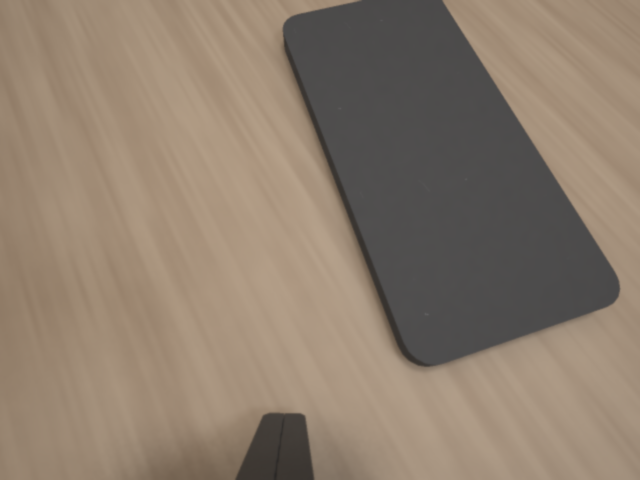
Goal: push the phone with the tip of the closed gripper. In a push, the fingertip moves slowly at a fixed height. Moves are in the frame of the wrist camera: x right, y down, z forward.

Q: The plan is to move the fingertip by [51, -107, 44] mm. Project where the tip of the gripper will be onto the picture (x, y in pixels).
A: [413, 114]

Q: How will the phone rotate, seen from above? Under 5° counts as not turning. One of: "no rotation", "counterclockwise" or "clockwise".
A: no rotation

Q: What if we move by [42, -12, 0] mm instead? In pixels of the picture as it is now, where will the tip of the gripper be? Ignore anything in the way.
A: [421, 379]
